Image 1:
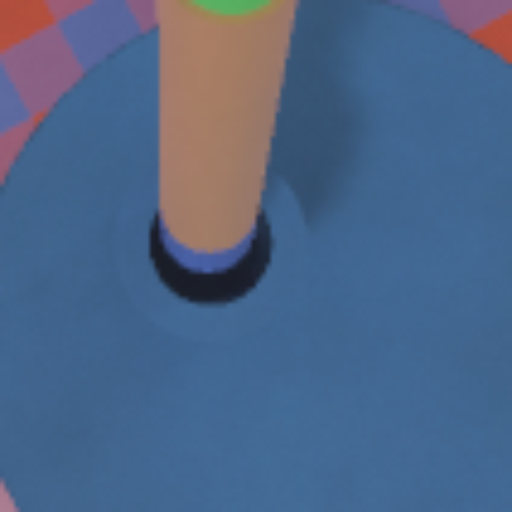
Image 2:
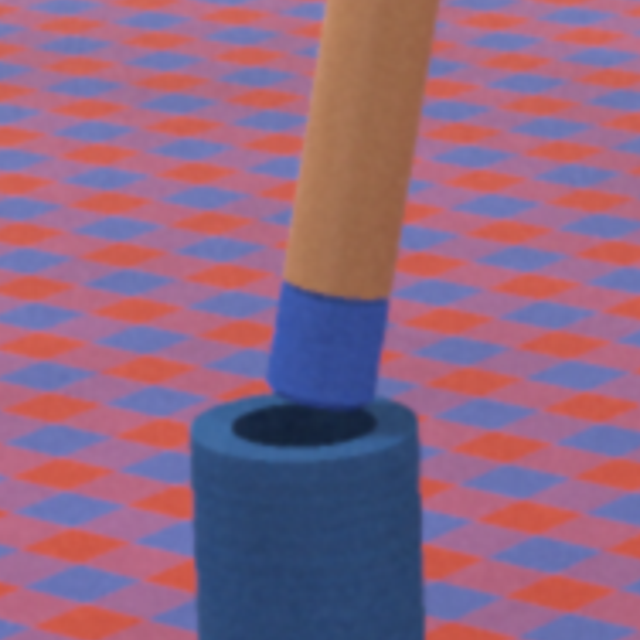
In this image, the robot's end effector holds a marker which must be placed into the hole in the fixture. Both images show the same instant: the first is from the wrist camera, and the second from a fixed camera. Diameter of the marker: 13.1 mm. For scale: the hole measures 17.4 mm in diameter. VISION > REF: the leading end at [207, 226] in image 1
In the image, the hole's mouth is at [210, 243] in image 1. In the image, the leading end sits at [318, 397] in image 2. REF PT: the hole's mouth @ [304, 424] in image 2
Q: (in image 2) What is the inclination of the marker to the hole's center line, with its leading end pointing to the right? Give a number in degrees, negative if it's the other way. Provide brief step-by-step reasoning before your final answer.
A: Leading end at [318, 397]
30 mm back along its center line: [358, 151]
If it were straight, that would be at [310, 153]
The difference has a component of 48.8 px to the right
At about 8.53 px/mm, that's 48.8 / 8.53 = 5.7 mm
Its back end leans asin(5.7 / 30) = 11° that way, so its leading end points to the left
So: -11
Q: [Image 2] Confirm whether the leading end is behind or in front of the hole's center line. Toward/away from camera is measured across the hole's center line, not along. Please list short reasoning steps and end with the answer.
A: Leading end at [318, 397], hole at [304, 424]
Gap along the axis ≈ 3.0 mm
Pushed straight in, it lands at [319, 421]
Its miss has a component of 3.3 px away from the viewer
Scale that way ≈ 2.61 px/mm
Offset = 3.3 / 2.61 = 1.3 mm
So: behind
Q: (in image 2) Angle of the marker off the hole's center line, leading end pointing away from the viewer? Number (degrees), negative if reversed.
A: -4
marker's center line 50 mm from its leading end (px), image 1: [215, 131]
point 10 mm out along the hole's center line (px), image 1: [212, 242]
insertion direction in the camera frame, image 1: [-0.04, 0.08, 1.00]
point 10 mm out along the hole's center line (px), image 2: [301, 344]
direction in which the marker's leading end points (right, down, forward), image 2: [-0.15, 0.97, 0.20]
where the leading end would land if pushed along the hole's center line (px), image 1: [206, 227]
